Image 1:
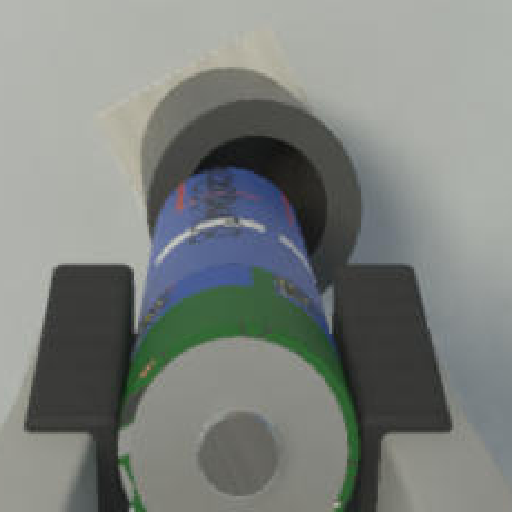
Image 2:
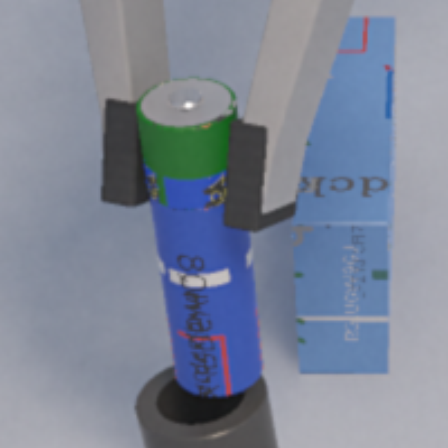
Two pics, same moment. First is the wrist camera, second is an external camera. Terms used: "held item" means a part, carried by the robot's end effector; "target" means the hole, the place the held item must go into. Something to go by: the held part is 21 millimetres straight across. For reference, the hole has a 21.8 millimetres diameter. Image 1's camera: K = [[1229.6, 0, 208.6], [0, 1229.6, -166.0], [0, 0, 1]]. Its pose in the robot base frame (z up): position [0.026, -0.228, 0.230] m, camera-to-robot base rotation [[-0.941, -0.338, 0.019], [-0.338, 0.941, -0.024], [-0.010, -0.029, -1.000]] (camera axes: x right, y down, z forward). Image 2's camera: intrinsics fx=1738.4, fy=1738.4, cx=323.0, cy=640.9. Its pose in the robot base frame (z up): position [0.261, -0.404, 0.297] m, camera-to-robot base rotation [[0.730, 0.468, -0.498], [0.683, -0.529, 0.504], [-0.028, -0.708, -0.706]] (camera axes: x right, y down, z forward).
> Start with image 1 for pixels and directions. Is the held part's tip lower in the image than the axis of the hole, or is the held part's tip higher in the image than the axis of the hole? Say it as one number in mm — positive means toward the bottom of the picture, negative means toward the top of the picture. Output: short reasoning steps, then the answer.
Tip at [227, 241], hole at [255, 209]
Gap along the axis ≈ 6.8 mm
Pushed straight in, it lands at [222, 230]
Its miss has a component of 20.1 px toward the bottom of the picture
Scale that way ≈ 6.86 px/mm
Offset = 20.1 / 6.86 = 2.9 mm
Answer: 2.9
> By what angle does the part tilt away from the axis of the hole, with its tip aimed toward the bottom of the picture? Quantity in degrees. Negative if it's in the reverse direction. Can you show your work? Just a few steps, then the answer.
Tip at [227, 241]
50 mm back along its center line: [234, 366]
If it were straight, that would be at [271, 365]
The difference has a component of 1.0 px toward the bottom of the picture
At about 10.03 px/mm, that's 1.0 / 10.03 = 0.1 mm
Its rear end leans asin(0.1 / 50) = 0° that way
Answer: 0
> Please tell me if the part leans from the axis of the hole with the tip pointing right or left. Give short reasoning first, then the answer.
Tip at [227, 241]
50 mm back along its center line: [234, 366]
If it were straight, that would be at [271, 365]
The difference has a component of 37.1 px left
At about 9.68 px/mm, that's 37.1 / 9.68 = 3.8 mm
Its rear end leans asin(3.8 / 50) = 4° that way, so its tip points right
Answer: right
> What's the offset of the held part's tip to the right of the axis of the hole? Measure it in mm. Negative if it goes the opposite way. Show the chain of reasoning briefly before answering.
Tip at [227, 241], hole at [255, 209]
Gap along the axis ≈ 6.8 mm
Pushed straight in, it lands at [222, 230]
Its miss has a component of 32.4 px left
Scale that way ≈ 6.68 px/mm
Offset = 32.4 / 6.68 = 4.9 mm
Answer: -4.9
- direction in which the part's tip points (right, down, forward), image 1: [0.00, 0.07, 1.00]
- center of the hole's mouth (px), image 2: [200, 396]
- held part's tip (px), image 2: [219, 369]
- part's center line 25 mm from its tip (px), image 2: [208, 281]
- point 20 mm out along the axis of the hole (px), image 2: [185, 327]
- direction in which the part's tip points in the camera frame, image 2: [0.05, 0.68, 0.73]
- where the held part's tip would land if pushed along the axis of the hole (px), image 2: [223, 392]
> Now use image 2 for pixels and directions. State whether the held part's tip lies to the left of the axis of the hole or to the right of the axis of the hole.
right
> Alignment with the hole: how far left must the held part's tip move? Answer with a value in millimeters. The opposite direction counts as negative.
5.7
